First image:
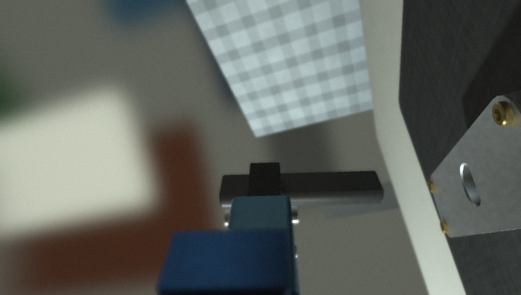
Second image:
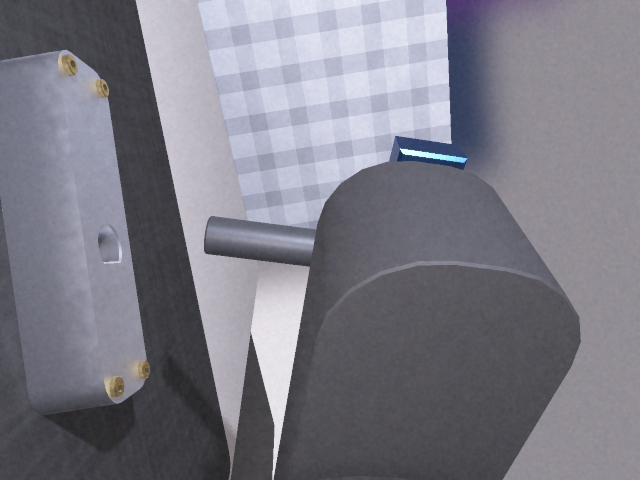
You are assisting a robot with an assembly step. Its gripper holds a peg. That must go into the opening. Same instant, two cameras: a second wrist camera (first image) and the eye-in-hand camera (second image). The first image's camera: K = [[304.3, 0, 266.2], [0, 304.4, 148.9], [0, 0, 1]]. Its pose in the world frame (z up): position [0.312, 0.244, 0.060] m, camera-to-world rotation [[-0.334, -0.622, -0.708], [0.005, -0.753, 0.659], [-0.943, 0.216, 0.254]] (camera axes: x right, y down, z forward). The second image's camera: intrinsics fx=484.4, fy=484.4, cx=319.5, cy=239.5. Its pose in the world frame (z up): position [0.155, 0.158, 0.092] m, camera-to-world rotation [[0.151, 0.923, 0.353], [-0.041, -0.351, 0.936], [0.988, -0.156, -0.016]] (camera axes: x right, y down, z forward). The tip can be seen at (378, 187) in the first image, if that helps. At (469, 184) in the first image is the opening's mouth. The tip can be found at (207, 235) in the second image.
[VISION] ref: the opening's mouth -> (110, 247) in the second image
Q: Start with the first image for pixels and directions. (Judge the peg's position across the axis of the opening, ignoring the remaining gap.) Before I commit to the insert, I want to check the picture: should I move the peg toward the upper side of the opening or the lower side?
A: Move it toward the lower side in the picture.
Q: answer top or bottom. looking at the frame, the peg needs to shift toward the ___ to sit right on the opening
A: bottom
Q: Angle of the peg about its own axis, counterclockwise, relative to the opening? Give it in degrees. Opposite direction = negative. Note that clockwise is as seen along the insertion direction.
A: 34
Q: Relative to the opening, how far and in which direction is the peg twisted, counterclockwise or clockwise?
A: It's twisted 34° counterclockwise.
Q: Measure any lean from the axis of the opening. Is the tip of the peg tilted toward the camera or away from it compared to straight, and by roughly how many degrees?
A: Away from the camera, 15°
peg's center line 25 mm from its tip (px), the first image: (313, 188)
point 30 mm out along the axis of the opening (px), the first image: (382, 199)
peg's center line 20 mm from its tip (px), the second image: (267, 242)
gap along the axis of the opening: 30 mm
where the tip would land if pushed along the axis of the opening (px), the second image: (117, 249)
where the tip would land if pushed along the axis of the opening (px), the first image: (465, 171)
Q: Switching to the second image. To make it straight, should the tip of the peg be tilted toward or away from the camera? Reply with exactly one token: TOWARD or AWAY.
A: AWAY
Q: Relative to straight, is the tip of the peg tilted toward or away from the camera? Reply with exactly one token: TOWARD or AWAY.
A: TOWARD
